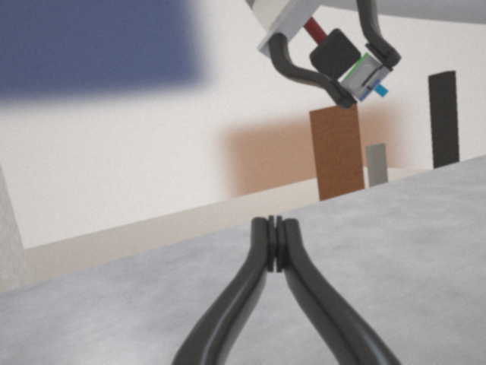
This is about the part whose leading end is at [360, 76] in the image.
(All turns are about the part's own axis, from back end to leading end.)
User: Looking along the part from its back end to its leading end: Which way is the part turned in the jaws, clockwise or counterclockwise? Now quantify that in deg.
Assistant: Clockwise, 6°
